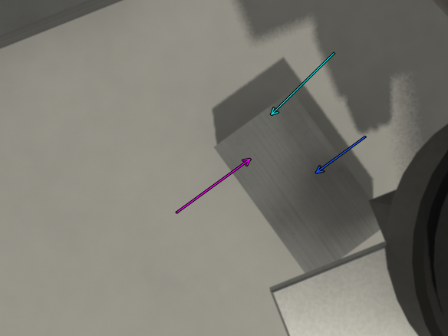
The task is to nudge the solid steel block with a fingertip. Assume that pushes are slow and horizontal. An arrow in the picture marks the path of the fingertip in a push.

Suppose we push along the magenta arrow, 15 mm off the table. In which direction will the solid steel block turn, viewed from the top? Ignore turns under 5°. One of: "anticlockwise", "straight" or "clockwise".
clockwise
